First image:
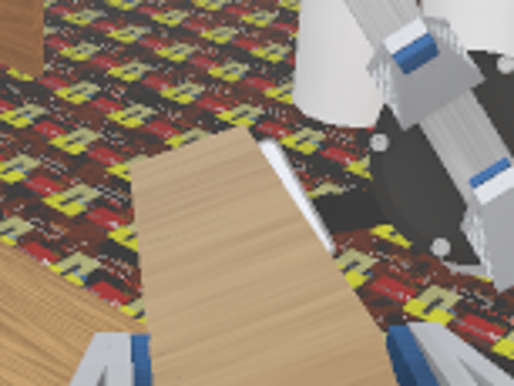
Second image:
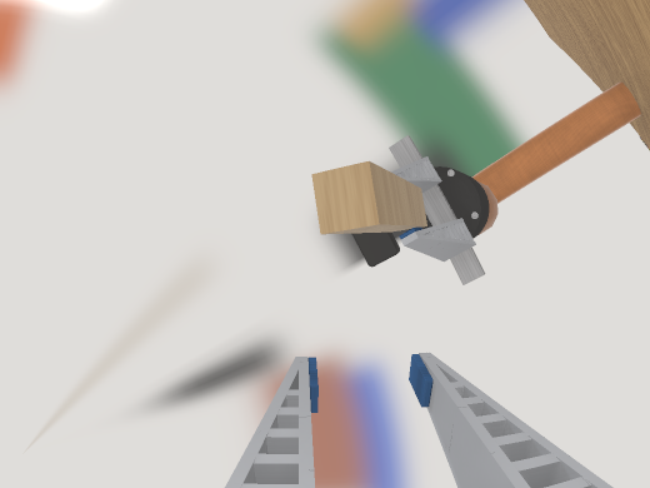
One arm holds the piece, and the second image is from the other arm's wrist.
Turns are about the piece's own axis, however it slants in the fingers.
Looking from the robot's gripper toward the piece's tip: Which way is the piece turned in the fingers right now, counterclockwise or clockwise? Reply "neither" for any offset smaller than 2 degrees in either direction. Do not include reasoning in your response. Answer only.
counterclockwise
